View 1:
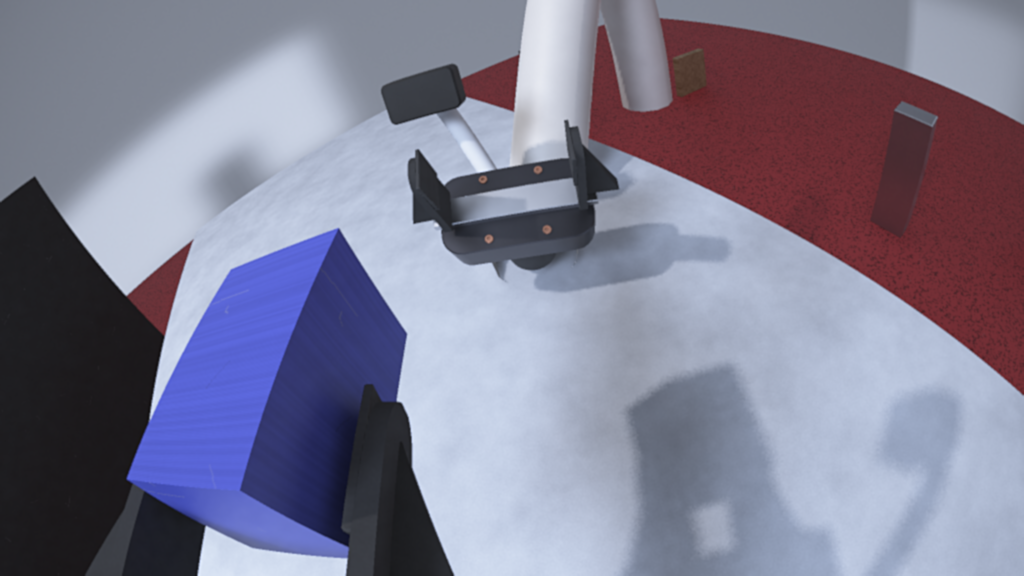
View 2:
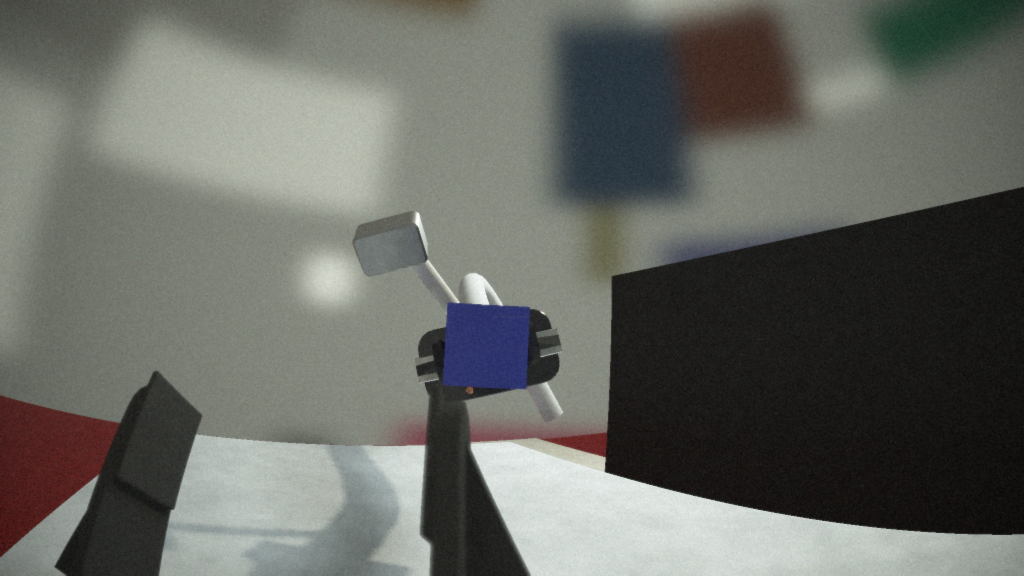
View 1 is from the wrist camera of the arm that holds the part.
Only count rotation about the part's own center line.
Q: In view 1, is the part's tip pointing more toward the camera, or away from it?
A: away
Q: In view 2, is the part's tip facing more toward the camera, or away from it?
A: toward
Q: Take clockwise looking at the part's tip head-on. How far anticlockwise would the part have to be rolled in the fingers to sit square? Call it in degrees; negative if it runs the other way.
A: +15
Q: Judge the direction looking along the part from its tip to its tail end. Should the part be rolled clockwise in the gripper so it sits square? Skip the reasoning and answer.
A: no
